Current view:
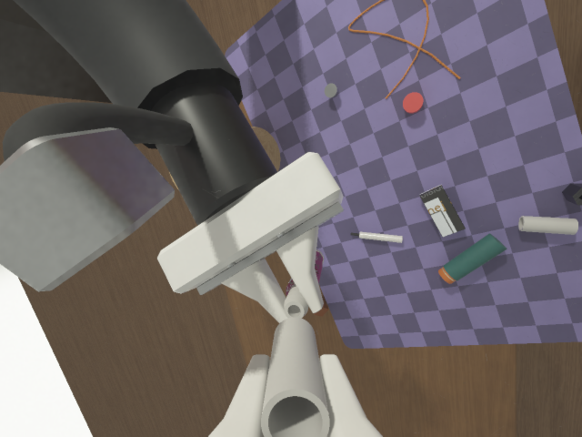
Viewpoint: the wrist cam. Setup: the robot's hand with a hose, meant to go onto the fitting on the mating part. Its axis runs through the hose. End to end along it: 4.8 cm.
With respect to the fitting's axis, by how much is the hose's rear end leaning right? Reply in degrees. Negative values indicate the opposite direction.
+8
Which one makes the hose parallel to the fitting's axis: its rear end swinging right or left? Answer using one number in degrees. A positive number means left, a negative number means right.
+8
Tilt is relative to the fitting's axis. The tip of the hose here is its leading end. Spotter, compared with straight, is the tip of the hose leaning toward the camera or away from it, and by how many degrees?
Away from the camera, 7°
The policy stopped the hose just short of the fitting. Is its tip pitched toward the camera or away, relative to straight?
Its tip is pitched away from the camera.
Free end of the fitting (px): (294, 311)
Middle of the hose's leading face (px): (294, 337)
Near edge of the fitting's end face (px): (297, 302)
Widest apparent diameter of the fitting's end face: 20 px
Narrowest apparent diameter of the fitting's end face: 19 px
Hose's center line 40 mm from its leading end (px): (295, 401)
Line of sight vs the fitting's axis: 27 degrees
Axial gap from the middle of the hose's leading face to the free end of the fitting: 0.0255 m
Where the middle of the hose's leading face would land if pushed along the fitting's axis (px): (302, 311)
